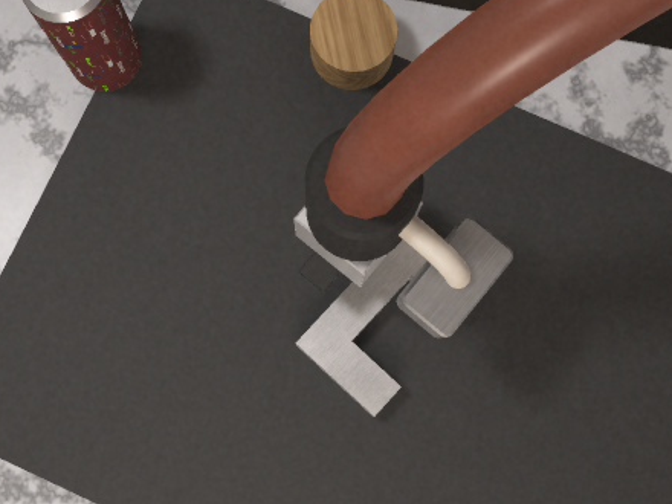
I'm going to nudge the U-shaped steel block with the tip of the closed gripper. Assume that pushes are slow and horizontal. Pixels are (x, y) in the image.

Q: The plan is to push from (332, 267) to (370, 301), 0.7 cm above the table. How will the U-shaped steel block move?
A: It slides along with almost no turn.
